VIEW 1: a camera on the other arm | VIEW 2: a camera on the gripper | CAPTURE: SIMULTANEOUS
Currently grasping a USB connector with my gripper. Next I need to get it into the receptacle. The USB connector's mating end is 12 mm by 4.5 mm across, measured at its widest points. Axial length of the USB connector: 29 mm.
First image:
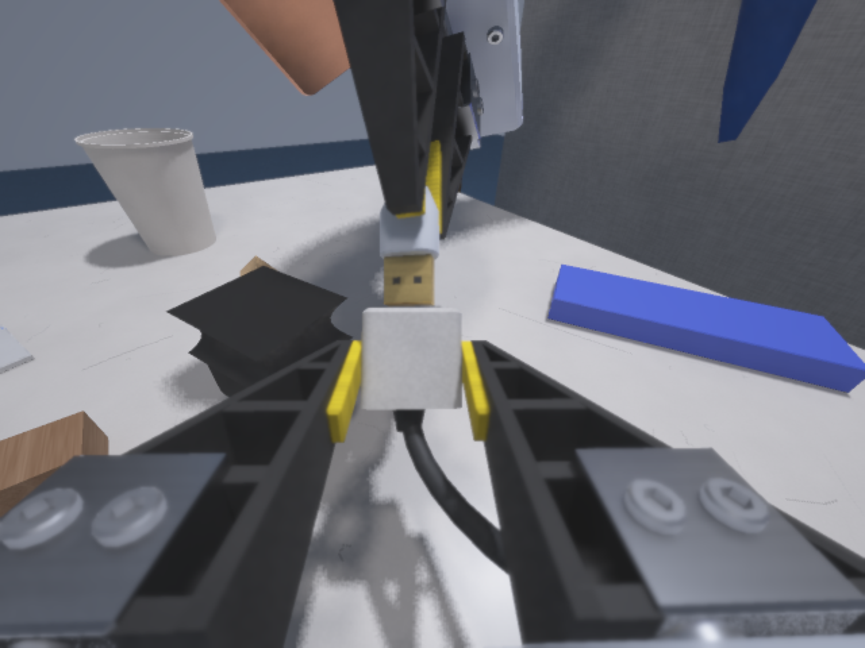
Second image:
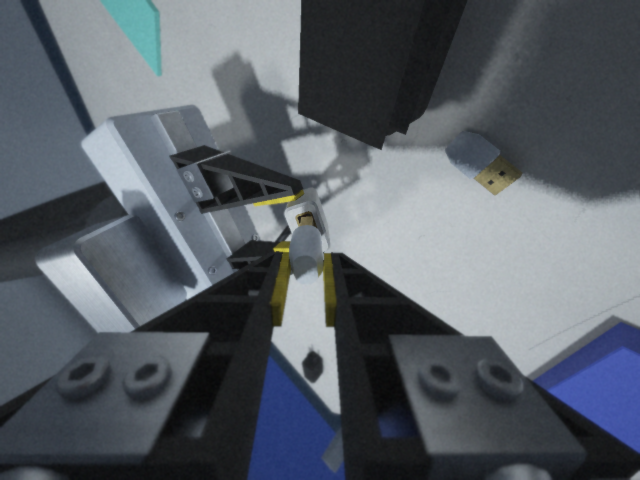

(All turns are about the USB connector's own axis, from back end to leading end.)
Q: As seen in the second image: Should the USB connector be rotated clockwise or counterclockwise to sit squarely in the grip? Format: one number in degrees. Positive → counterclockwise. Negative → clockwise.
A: -7
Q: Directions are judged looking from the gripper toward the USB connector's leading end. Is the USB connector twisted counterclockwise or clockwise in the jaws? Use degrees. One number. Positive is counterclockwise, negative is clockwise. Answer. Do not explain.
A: 7
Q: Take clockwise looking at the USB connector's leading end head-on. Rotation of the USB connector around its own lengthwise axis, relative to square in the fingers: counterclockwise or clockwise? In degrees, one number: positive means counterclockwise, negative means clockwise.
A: -7
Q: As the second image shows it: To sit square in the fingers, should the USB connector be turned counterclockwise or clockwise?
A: clockwise
